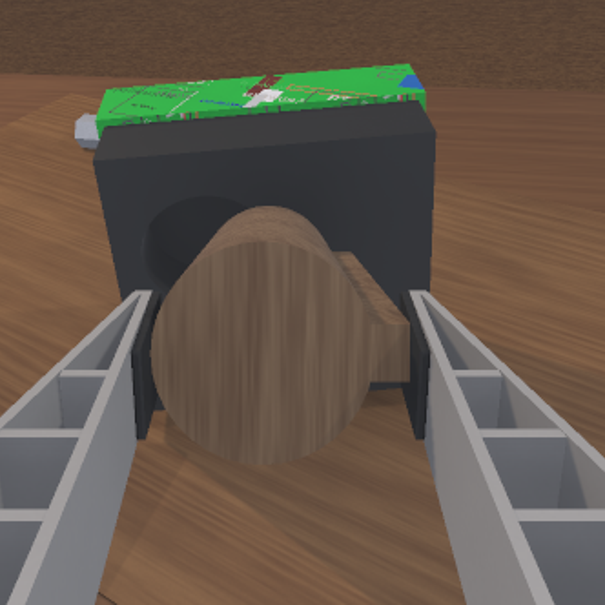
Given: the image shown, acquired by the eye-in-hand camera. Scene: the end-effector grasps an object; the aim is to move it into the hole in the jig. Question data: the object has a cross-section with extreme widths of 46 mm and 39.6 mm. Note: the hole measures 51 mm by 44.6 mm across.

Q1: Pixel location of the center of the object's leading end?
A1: (268,268)
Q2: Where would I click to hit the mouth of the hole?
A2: (208,253)
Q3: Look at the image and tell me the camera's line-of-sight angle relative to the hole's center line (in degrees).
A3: 35 degrees
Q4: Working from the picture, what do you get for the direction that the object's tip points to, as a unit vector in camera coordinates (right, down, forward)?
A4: [-0.01, -0.01, 1.00]
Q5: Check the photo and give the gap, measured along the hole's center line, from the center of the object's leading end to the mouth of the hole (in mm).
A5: 16.1 mm
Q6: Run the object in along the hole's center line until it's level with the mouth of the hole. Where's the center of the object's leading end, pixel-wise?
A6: (266,239)
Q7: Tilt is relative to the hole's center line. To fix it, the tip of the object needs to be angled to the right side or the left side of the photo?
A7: It needs to be angled to the left side.
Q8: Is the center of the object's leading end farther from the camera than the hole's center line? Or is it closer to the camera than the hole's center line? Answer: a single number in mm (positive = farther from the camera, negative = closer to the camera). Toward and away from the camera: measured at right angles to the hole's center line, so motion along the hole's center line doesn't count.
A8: -4.7
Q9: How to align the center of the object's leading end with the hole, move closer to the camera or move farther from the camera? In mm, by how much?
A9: farther, 4.7 mm
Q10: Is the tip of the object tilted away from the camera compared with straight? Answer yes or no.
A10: yes
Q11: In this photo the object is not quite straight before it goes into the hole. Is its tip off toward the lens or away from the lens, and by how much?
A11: Away from the lens, 28°
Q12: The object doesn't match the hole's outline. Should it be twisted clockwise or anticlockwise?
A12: anticlockwise
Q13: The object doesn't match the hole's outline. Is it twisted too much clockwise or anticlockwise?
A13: clockwise
